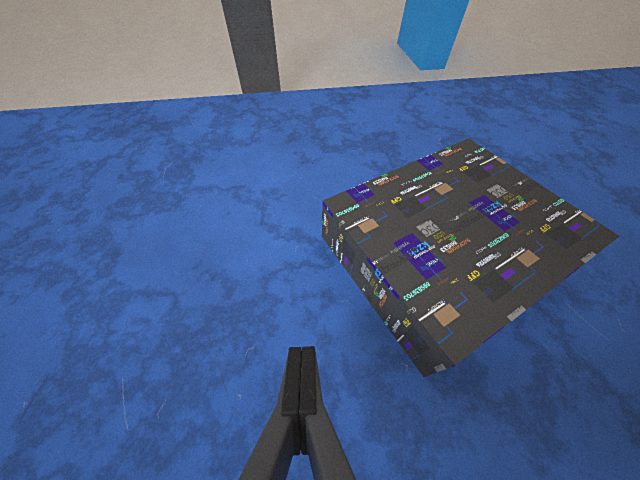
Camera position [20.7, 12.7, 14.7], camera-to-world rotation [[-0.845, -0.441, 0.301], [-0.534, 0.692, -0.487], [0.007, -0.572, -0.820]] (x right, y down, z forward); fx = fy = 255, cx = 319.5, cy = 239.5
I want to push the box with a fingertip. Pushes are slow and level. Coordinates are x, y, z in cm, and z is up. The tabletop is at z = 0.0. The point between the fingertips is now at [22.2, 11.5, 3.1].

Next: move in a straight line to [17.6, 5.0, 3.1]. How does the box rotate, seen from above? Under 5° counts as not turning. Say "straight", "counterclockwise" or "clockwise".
counterclockwise

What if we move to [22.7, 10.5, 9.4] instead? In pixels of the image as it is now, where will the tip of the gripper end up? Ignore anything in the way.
[297, 270]

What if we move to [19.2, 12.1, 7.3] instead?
[387, 435]

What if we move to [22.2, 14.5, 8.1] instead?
[203, 462]

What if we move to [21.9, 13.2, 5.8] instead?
[273, 408]
